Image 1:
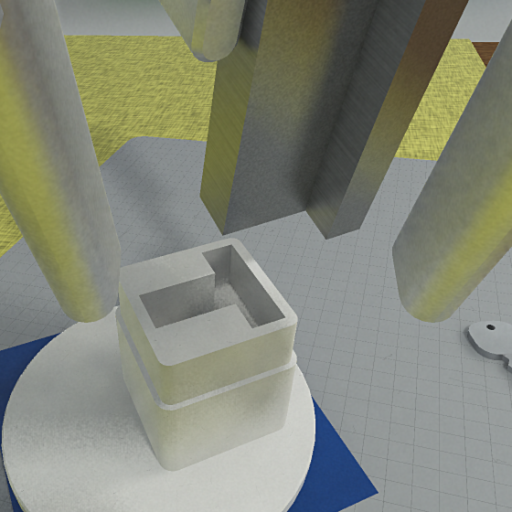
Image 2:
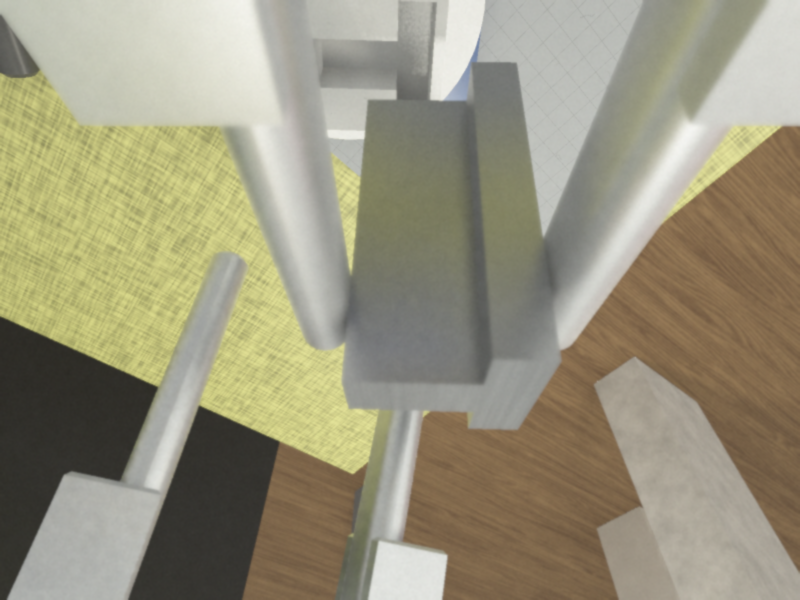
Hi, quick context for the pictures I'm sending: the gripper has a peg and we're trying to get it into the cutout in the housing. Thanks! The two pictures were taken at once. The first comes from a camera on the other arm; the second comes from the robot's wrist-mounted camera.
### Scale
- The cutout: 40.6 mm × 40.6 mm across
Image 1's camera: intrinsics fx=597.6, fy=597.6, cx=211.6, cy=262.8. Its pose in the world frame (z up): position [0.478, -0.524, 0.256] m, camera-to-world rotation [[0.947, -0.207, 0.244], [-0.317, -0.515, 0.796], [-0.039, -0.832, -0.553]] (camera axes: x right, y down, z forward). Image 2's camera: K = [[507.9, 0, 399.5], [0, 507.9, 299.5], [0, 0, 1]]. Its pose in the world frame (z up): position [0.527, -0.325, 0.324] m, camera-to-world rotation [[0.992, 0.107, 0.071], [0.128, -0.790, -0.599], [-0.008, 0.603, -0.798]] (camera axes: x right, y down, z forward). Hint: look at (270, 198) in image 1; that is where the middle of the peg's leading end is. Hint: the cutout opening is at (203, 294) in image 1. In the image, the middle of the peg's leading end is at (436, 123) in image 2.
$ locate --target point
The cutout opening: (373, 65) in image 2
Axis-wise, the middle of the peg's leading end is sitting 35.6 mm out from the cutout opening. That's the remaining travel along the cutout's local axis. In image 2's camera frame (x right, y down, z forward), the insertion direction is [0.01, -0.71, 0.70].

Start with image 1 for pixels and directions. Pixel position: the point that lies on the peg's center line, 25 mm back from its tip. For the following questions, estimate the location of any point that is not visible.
(286, 136)
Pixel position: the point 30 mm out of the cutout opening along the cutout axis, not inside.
(205, 224)
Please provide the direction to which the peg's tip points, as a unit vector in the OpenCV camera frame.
[-0.11, 0.59, 0.80]
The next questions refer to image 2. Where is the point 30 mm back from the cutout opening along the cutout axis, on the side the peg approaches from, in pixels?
(368, 104)
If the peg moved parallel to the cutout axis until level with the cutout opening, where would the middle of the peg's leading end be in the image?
(432, 75)
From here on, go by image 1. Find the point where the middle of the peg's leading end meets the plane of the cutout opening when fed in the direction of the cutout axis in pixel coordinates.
(261, 283)
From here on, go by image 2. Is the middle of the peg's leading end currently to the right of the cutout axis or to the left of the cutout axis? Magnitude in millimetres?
20.5 mm right
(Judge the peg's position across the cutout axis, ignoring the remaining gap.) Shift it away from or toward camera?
Toward
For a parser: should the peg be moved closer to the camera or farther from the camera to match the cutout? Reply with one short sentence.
It should be moved closer to the camera.
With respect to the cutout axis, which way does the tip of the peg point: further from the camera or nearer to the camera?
nearer
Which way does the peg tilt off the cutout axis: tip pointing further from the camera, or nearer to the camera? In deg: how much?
13.2° nearer
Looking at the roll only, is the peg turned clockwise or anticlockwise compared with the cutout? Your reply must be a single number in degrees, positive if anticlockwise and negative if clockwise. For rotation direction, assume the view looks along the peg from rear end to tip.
1.5
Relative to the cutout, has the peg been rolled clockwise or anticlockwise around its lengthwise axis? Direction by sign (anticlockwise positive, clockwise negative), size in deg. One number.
1.5
